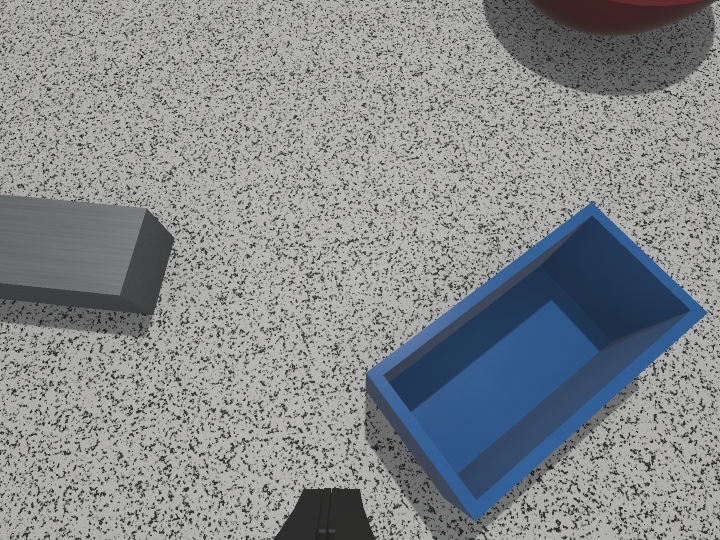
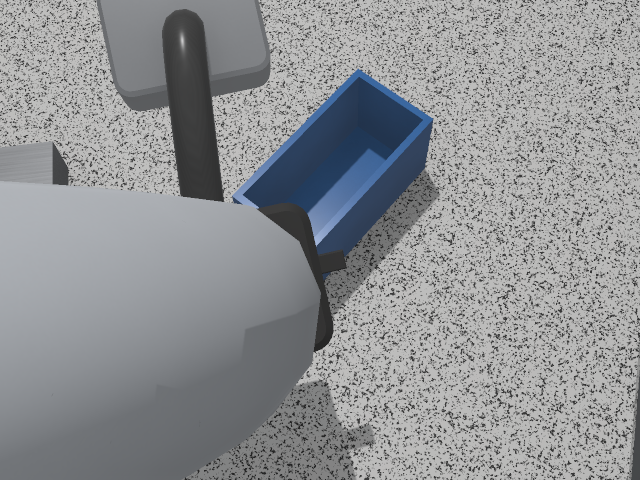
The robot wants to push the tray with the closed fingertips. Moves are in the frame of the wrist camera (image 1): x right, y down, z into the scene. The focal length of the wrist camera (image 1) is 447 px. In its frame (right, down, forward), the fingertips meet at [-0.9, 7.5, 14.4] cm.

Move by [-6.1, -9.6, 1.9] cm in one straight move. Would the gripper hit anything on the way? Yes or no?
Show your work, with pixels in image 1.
Path of the gripper's tip: [332, 502] to [167, 211]
Height above the table: 4.4 cm to 6.0 cm
Nothing is in the way.
Answer: No

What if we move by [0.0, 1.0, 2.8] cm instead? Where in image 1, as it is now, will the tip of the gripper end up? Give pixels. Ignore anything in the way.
[336, 490]

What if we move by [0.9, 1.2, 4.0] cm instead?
[360, 482]

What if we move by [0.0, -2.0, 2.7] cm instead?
[336, 412]

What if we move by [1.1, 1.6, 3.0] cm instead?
[366, 504]
